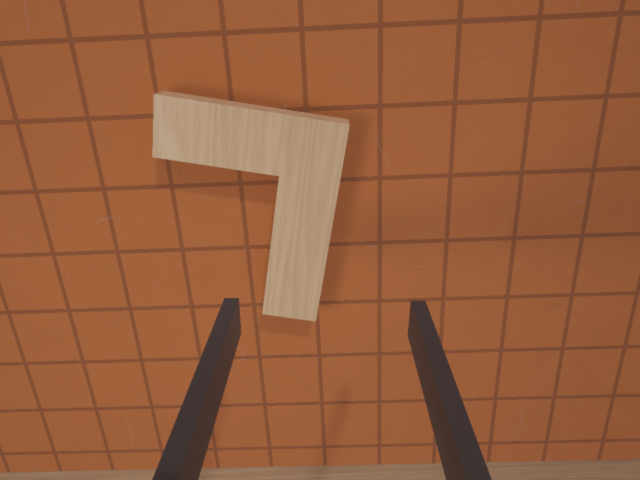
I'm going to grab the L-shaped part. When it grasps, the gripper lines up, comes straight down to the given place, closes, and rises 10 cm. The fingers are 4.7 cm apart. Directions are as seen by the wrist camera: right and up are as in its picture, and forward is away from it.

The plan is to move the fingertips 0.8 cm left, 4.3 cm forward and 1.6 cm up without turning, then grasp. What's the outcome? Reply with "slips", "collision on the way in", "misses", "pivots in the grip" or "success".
success

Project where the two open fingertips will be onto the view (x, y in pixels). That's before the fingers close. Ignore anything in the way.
(238, 252) and (366, 254)

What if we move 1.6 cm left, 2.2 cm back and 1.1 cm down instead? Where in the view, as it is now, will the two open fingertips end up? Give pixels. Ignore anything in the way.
(155, 373) and (355, 377)

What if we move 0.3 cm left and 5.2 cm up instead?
(231, 128) and (399, 130)

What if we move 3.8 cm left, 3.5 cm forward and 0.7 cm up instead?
(148, 280) and (282, 281)

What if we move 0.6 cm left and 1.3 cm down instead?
(220, 360) and (388, 362)

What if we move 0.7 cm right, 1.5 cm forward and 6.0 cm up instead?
(272, 115) and (423, 116)

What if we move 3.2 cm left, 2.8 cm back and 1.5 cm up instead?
(79, 267) and (289, 269)
